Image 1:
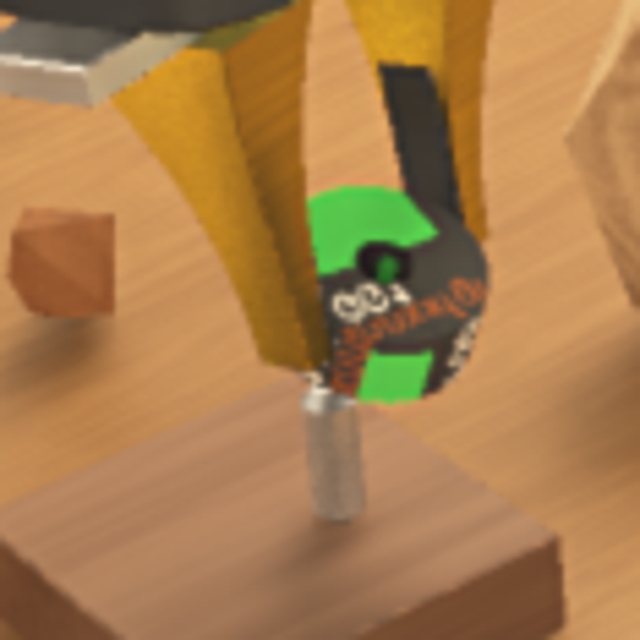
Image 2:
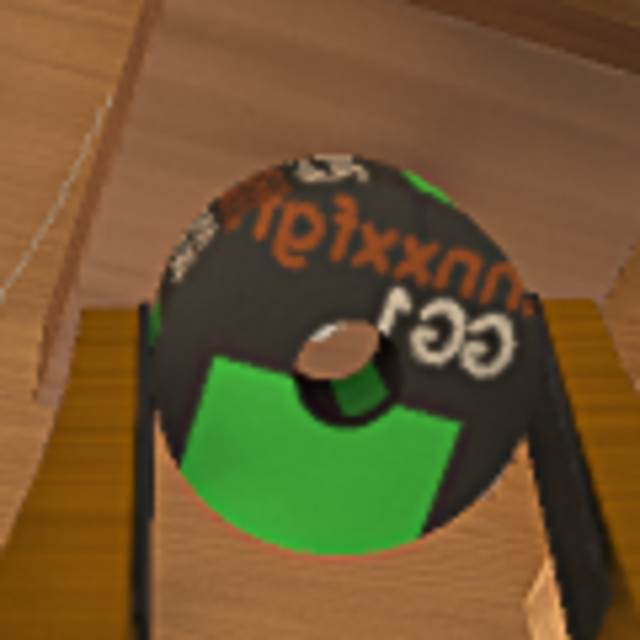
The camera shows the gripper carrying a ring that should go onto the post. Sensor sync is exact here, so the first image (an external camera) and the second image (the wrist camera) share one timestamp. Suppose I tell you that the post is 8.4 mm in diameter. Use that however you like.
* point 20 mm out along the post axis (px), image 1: [314, 271]
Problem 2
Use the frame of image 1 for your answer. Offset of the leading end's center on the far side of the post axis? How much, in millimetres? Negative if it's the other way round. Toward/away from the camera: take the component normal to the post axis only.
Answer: -6
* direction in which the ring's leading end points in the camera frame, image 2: [-0.01, -0.23, 0.97]
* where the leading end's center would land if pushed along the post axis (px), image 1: [374, 402]
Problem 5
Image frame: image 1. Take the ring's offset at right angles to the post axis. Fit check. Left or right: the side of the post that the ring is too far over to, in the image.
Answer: Right
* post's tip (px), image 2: [314, 321]
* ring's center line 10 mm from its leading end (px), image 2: [344, 364]
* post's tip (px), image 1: [326, 386]
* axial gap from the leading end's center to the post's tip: 13 mm
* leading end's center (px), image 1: [366, 325]
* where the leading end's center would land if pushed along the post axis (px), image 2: [316, 247]
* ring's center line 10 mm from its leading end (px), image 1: [379, 277]
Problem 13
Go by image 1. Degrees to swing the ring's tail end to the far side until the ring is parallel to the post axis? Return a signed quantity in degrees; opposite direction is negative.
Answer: +15
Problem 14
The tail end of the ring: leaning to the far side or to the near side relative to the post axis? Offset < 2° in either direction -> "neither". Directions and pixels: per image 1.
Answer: near side
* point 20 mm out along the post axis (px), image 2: [333, 455]
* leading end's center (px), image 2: [329, 331]
